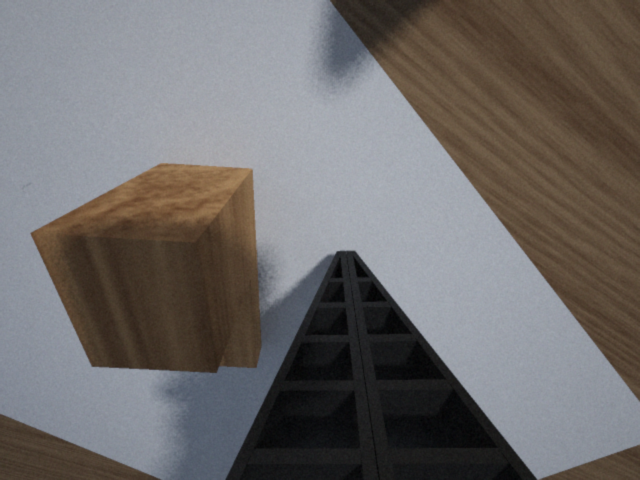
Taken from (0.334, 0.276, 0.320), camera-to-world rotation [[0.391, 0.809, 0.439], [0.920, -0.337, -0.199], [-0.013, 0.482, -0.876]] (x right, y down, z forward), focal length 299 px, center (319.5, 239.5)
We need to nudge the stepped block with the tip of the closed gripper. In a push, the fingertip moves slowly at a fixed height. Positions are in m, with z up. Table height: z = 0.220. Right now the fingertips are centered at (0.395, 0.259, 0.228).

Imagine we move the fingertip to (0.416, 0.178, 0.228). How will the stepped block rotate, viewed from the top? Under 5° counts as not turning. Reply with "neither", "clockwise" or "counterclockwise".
clockwise

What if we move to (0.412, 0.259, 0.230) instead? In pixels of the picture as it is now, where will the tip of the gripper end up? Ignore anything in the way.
(361, 305)

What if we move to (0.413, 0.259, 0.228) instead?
(361, 303)

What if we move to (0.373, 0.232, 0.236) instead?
(245, 256)
